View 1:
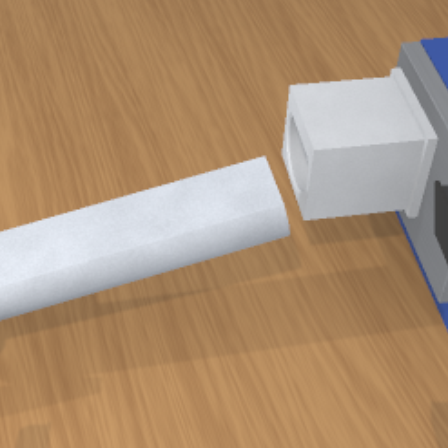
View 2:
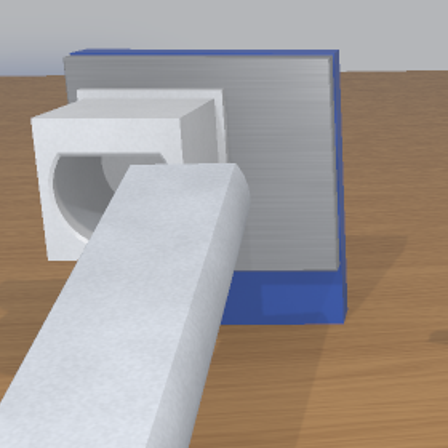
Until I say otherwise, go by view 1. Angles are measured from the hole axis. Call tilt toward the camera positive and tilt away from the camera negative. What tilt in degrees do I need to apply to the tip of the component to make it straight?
-6°
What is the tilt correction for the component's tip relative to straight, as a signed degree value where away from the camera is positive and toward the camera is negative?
+6°
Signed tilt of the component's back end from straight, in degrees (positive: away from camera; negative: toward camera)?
+6°
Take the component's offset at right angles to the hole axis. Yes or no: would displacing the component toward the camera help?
No
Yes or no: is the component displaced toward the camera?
Yes
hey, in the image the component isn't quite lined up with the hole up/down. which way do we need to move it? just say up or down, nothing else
up
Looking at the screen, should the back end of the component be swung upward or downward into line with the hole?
upward
